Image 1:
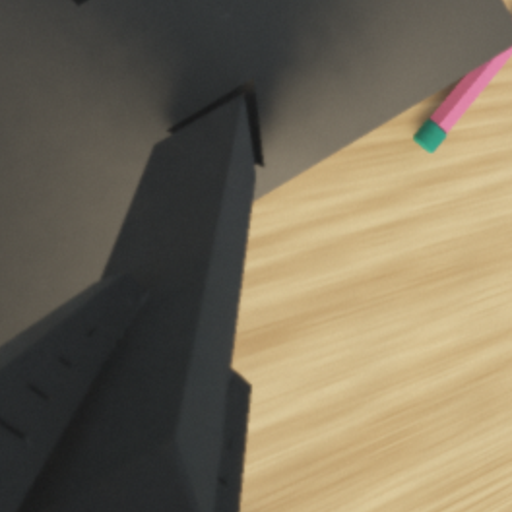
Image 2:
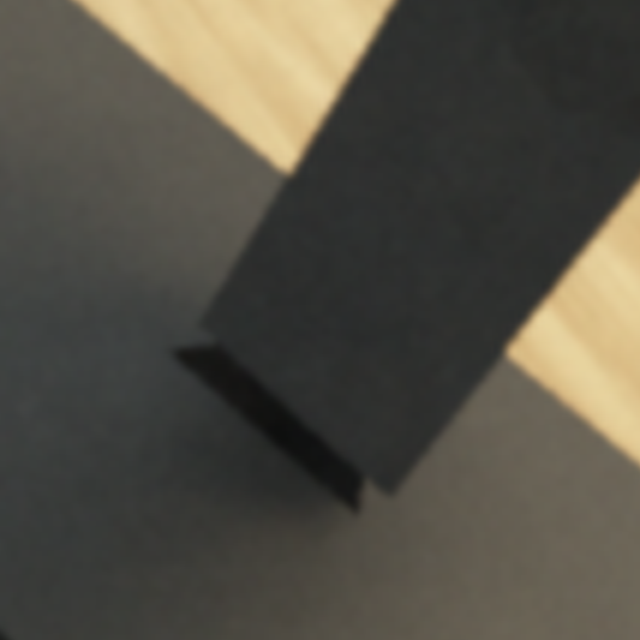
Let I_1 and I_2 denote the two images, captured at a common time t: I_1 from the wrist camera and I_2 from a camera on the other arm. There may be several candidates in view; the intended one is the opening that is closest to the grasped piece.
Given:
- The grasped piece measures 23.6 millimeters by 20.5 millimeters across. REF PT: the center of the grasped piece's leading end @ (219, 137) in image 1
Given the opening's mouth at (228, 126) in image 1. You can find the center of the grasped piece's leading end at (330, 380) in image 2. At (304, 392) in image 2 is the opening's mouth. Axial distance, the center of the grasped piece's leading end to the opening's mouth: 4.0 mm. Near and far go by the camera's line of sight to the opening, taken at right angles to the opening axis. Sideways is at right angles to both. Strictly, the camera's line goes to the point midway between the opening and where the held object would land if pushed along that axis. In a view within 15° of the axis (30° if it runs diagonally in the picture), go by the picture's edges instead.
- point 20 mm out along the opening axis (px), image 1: (210, 170)
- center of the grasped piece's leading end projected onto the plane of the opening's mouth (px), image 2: (317, 403)
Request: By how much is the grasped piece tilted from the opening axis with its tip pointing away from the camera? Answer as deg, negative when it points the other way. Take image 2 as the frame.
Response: -7
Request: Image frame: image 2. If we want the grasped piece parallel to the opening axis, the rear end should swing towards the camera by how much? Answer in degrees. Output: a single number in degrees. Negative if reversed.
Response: 7
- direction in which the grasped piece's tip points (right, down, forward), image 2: [-0.40, 0.63, 0.66]
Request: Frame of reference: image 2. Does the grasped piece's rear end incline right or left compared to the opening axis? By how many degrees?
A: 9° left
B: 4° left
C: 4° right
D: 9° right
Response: C
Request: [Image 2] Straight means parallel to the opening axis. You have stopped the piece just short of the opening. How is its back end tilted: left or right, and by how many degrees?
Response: Right, 4°
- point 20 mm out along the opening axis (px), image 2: (373, 266)
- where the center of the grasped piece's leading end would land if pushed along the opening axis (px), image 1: (222, 129)
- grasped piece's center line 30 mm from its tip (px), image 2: (482, 162)
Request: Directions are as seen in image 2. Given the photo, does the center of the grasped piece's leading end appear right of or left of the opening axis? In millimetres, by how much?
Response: right, 1.6 mm
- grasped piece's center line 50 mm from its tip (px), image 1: (174, 327)
